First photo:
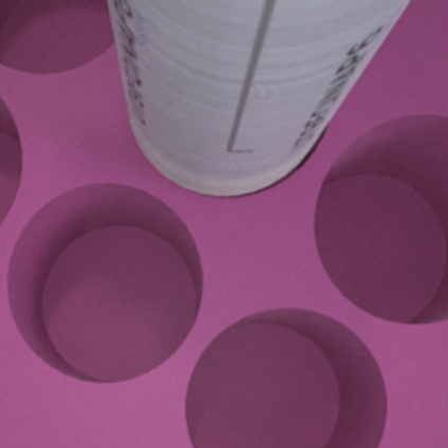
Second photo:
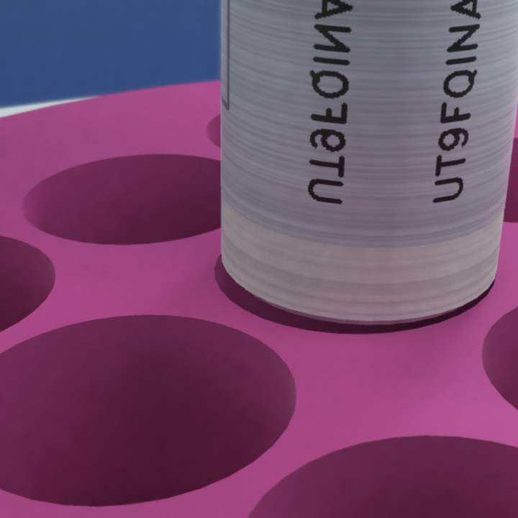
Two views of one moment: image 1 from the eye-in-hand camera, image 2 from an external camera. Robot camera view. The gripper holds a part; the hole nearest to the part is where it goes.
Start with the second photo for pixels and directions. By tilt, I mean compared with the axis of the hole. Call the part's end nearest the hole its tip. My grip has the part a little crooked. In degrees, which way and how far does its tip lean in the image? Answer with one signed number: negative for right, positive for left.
3°
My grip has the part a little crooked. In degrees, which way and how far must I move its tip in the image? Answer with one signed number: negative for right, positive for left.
-3°
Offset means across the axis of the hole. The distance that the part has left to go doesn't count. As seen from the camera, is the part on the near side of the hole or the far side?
near
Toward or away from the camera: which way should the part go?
Away from the camera
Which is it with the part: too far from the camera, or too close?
Too close to the camera, 1.3 mm.
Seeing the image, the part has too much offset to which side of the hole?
The right
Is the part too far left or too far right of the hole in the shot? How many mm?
Right, 0.8 mm
